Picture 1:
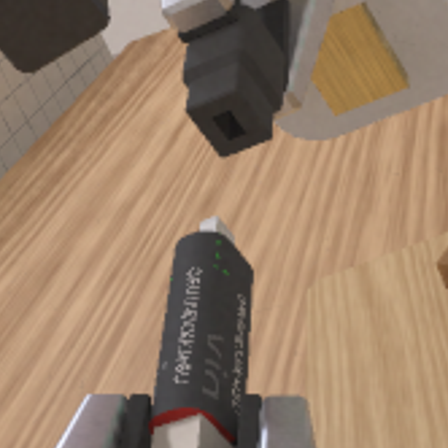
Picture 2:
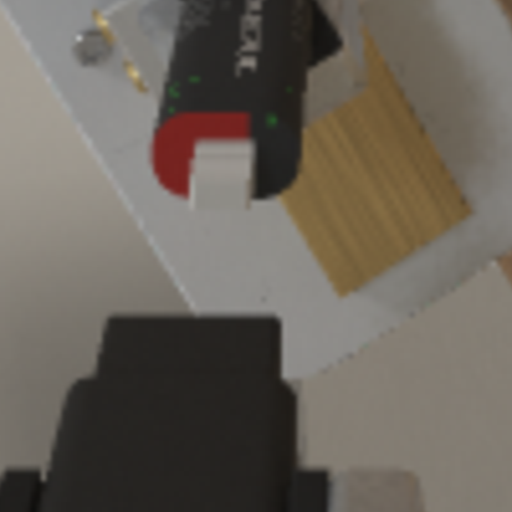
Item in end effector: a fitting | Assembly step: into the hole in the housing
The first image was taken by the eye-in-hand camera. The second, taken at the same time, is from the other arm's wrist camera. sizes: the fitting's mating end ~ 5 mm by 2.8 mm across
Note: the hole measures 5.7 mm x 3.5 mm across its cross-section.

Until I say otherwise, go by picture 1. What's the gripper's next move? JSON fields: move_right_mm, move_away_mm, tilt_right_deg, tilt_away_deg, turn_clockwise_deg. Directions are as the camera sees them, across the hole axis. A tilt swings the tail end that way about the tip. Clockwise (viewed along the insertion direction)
{"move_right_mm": 0.1, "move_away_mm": 0.1, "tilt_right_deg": 0, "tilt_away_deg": 0, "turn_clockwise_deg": 0}

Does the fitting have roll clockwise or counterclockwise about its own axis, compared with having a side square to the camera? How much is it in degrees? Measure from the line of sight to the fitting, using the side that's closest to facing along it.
Hard to tell from this view: probably between 26 degrees counterclockwise and 54 degrees counterclockwise. I'd look again from closer, or from another side.
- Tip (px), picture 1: (217, 228)
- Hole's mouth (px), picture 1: (229, 125)
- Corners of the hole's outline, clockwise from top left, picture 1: (211, 117), (229, 110), (246, 133), (228, 140)
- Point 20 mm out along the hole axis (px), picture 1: (219, 215)
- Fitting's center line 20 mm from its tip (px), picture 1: (206, 345)
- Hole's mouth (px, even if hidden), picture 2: (195, 373)
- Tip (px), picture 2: (219, 196)
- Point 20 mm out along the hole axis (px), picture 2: (218, 214)
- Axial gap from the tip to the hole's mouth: 22.7 mm
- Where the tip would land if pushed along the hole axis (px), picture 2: (193, 372)
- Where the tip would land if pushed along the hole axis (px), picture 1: (228, 125)
